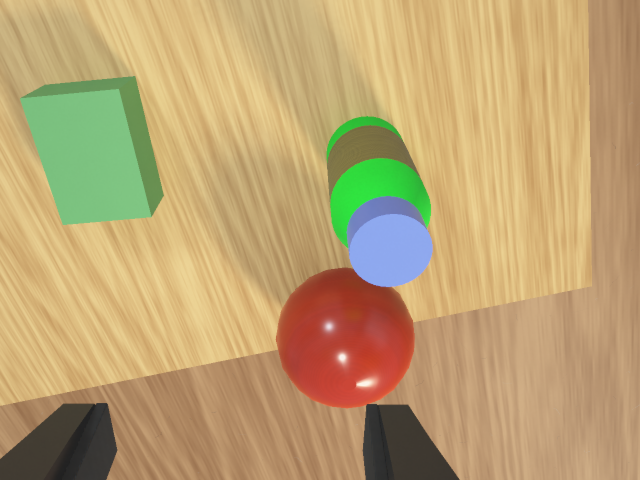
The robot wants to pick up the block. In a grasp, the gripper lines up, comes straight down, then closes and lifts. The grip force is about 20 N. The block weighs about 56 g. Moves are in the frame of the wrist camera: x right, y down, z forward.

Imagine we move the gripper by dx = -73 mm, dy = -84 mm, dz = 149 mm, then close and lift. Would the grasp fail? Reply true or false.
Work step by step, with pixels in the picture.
Open fingertips: (74, 140) and (184, 142)
Their height above the table: 5 mm
Way in: a finger hits the block at (56, 168).
Answer: true
